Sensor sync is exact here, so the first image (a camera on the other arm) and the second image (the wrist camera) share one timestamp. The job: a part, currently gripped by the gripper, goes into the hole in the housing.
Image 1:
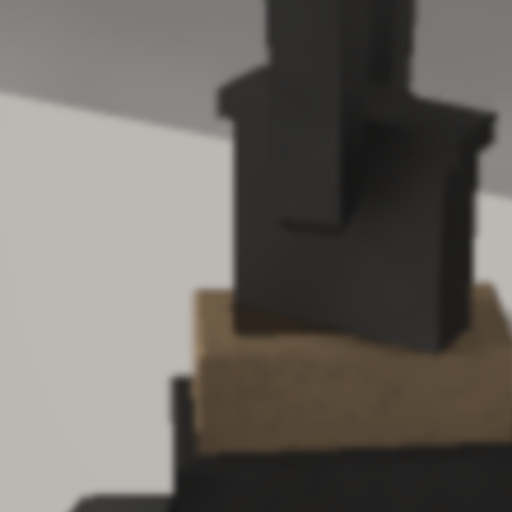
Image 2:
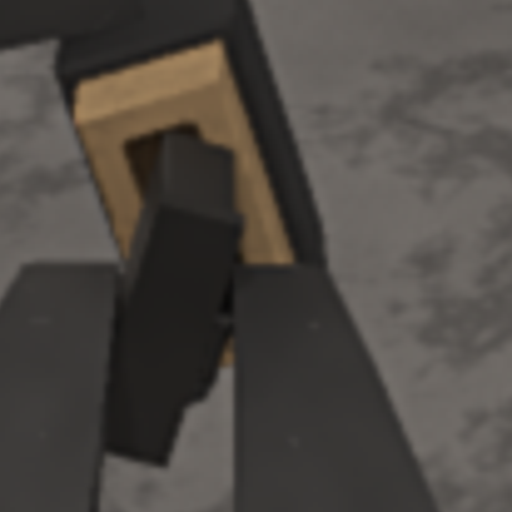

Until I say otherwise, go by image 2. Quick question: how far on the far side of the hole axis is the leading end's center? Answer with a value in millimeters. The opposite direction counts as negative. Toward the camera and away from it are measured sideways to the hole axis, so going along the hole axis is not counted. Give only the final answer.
0.3
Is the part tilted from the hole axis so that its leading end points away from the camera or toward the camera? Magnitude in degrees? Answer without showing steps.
0.0°
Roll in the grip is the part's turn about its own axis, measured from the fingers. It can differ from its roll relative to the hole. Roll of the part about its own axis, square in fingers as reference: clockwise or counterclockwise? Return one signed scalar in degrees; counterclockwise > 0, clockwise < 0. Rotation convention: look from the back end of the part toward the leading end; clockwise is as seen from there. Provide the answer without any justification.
-14.9
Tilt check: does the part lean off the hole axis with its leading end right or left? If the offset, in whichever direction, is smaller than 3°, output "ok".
ok
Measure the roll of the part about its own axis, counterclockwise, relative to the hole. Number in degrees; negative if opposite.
-34.2
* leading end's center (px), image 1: (350, 317)
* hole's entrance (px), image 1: (353, 316)
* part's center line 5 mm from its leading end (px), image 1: (352, 247)
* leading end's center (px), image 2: (168, 241)
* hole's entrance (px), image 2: (193, 234)
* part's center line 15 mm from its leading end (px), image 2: (163, 338)
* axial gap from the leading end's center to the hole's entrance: 0.7 mm
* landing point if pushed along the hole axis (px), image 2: (169, 236)
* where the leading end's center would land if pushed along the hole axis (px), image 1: (350, 327)
